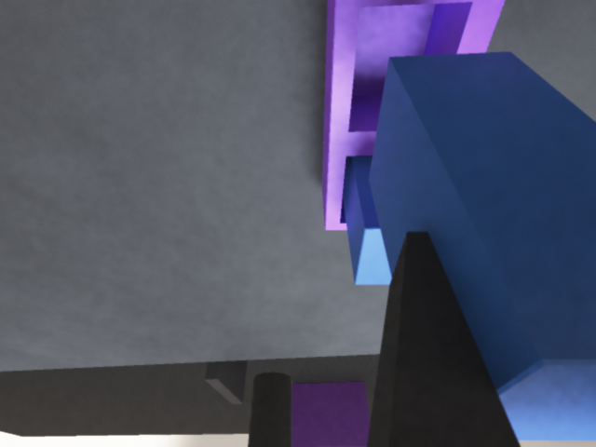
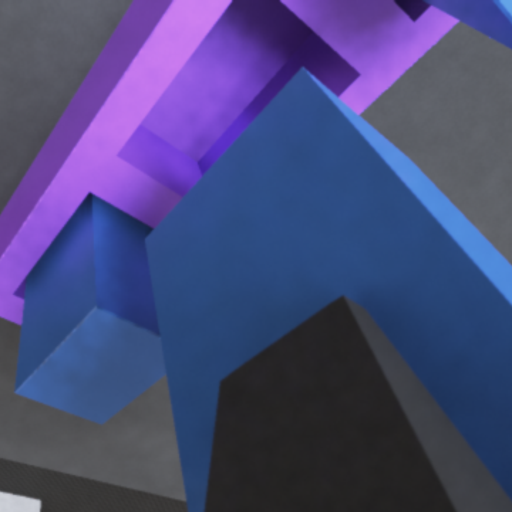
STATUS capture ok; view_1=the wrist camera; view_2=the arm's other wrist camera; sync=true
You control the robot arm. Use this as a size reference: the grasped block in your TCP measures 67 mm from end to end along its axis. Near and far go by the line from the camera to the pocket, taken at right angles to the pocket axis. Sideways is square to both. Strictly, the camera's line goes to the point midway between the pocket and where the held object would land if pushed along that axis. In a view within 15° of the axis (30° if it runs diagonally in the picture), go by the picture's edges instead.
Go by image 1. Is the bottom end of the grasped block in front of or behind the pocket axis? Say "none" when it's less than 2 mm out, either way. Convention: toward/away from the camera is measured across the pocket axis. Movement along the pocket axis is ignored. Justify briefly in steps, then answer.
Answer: Image 1: tip at [427, 124], pocket at [401, 76]
Image 2: tip at [267, 201], pocket at [231, 117]
Let g be the gap along the axis, d the offset away from image 1's camera, and s the offset to the right in image 1
s ≈ 0.3 mm
In image 1 it looks 14.4 mm out along the axis: 0.47 g + 0.88 d = 14.4
In image 2 it looks 15.8 mm out along the axis: 0.47 g - 0.73 d - 0.49 s = 15.8
Solving: g = 32.4 mm, d = -1.0 mm
Answer: none
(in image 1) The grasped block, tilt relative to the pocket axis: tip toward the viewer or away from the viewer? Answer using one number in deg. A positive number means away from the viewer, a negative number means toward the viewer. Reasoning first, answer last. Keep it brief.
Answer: Tip at [427, 124]
50 mm back along its center line: [514, 291]
If it were straight, that would be at [514, 291]
The difference has a component of 0.0 px toward the viewer
At about 2.92 px/mm, that's 0.0 / 2.92 = 0.0 mm
Its back end leans asin(0.0 / 50) = 0° that way
Answer: 0
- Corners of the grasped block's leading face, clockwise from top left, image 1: [388, 56], [509, 50], [456, 176], [368, 178]
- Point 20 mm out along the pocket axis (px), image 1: [416, 105]
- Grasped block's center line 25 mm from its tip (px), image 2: [314, 296]
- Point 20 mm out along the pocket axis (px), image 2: [253, 162]
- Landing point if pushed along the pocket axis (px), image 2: [228, 122]
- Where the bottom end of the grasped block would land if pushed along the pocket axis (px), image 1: [401, 73]
